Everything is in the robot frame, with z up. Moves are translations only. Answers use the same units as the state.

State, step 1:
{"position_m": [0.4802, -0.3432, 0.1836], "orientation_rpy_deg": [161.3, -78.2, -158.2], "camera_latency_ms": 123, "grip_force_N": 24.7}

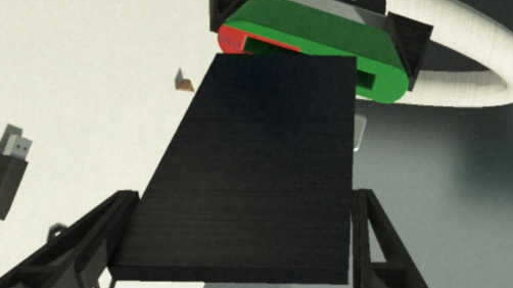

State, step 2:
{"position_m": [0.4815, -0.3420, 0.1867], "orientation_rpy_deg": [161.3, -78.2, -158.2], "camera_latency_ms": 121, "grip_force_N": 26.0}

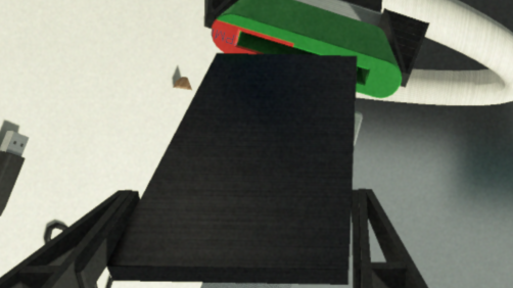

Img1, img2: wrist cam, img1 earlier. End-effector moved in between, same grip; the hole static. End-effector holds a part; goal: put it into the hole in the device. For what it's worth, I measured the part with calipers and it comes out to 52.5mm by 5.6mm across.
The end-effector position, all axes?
[0.4815, -0.3420, 0.1867]
